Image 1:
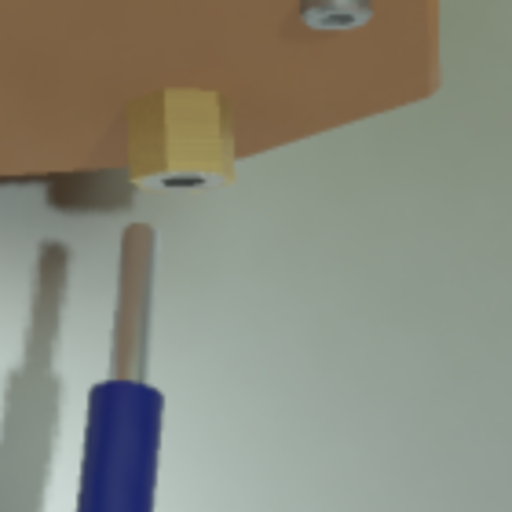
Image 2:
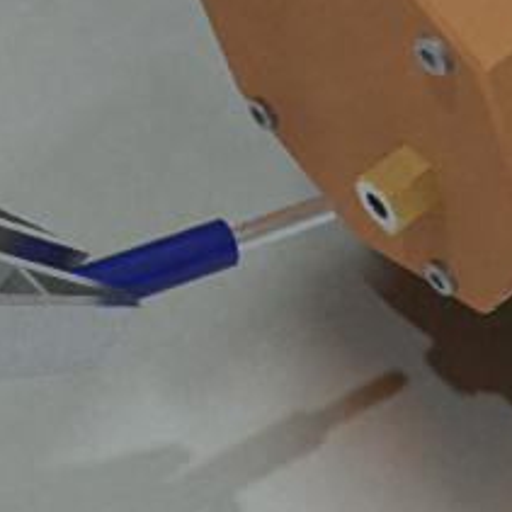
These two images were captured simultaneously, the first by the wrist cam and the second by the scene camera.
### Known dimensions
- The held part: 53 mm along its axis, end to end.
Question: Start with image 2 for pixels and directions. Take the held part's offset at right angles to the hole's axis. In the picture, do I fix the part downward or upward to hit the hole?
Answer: Fix it downward in the picture.
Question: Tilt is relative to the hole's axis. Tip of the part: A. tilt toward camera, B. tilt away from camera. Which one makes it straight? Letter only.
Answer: A
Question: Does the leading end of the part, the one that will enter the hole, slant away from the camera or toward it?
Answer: away
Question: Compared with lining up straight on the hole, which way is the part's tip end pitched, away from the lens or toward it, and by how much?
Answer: Away from the lens, 8.1°
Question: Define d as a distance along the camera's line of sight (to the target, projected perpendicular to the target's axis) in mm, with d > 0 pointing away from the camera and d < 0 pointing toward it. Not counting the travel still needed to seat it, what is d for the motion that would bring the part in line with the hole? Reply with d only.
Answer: -2.1
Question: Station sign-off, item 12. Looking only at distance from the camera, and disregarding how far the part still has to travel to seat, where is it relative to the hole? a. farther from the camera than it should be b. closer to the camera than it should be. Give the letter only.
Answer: a
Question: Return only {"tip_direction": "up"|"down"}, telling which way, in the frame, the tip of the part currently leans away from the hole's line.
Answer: {"tip_direction": "down"}
